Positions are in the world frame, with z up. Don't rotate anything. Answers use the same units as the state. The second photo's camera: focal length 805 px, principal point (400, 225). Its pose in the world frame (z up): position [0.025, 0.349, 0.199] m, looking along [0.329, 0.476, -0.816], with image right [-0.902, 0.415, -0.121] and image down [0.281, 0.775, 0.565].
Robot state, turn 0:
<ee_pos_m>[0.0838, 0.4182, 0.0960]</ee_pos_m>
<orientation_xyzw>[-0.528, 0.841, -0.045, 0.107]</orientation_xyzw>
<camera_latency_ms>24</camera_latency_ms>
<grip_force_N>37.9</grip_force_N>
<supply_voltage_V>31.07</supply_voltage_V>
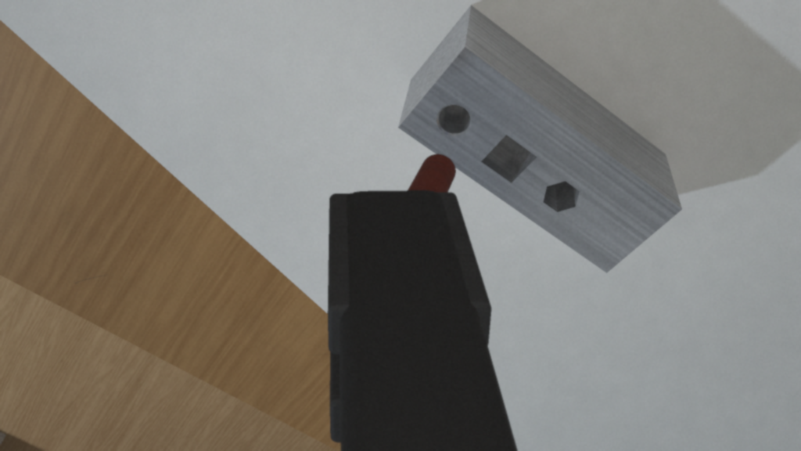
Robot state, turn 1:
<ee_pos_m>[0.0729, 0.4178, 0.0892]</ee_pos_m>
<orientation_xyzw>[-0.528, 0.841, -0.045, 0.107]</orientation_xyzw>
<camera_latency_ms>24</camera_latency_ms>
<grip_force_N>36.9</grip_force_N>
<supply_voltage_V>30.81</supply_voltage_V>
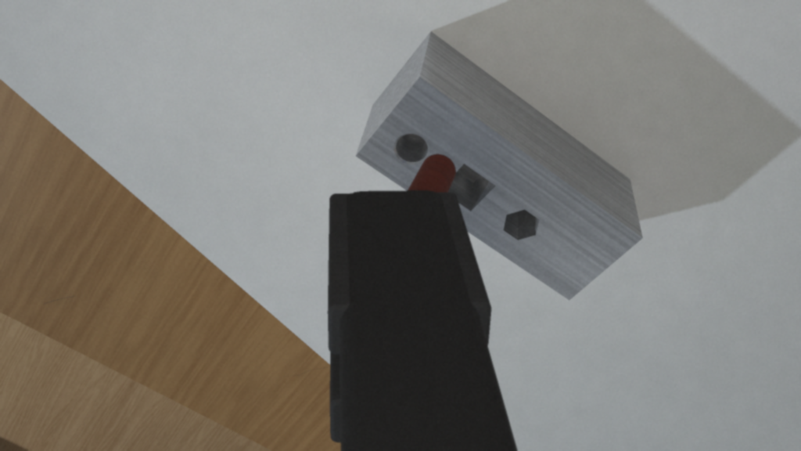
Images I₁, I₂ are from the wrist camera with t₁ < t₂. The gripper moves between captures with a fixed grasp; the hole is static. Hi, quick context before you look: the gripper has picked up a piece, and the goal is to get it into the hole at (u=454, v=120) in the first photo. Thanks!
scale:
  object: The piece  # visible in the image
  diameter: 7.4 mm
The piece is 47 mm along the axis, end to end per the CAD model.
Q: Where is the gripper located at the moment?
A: [0.0729, 0.4178, 0.0892]
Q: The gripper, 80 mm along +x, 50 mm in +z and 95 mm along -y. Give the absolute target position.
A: [0.1529, 0.3228, 0.1392]
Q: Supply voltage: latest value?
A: 30.81 V
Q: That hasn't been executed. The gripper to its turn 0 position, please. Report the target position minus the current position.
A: [0.0109, 0.0004, 0.0068]
